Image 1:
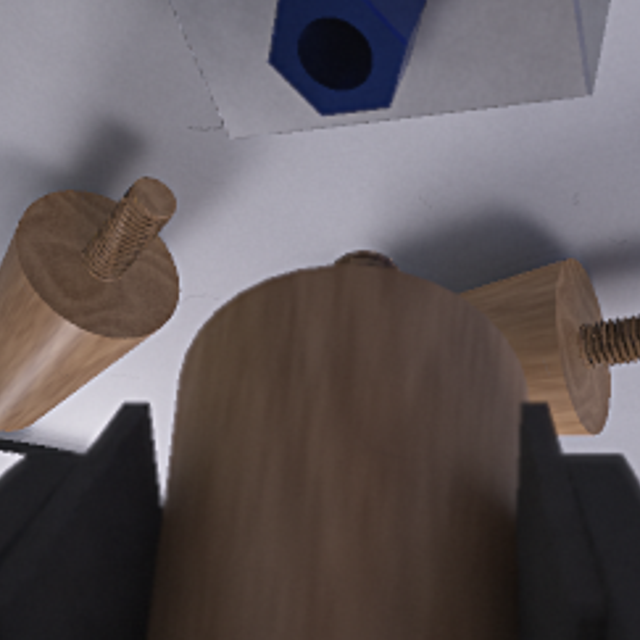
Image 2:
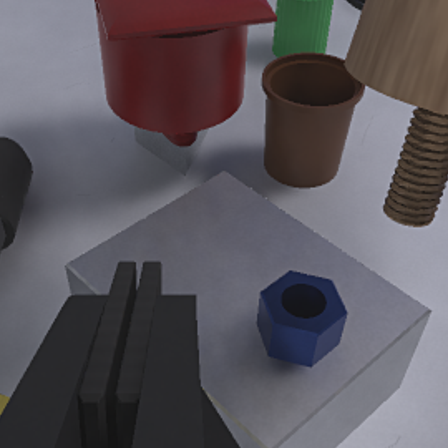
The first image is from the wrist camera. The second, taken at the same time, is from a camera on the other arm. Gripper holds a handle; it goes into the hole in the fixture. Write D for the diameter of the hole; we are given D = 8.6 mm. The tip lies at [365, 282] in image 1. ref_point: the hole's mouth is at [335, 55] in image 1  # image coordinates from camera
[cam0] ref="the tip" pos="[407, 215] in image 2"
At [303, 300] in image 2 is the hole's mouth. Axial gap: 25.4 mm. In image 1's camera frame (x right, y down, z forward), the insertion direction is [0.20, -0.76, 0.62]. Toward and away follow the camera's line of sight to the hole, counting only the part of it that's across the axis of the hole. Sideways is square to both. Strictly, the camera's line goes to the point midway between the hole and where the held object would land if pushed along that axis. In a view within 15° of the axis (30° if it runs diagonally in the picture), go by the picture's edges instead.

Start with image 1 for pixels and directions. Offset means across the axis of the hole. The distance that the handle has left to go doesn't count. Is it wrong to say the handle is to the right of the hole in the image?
No
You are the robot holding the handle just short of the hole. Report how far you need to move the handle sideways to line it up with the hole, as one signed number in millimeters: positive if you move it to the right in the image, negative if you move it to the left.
-12 mm
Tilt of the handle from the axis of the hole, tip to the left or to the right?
left
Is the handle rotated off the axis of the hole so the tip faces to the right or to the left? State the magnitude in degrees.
7.3° left
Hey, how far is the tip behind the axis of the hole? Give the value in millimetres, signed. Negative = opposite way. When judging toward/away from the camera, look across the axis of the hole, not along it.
5
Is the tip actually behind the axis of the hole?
yes
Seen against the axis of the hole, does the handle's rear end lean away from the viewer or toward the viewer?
toward
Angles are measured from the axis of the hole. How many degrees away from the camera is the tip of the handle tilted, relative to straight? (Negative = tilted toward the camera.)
12.4°
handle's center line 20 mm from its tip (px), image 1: [355, 408]
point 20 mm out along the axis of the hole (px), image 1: [282, 159]
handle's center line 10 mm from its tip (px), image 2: [427, 155]
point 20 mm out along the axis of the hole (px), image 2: [318, 222]
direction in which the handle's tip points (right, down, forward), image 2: [-0.11, 0.80, 0.59]
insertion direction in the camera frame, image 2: [0.00, 0.65, 0.76]
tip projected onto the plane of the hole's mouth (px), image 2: [374, 317]
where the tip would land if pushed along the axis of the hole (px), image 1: [417, 140]
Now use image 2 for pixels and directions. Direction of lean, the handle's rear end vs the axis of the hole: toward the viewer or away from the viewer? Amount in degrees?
14.3° away
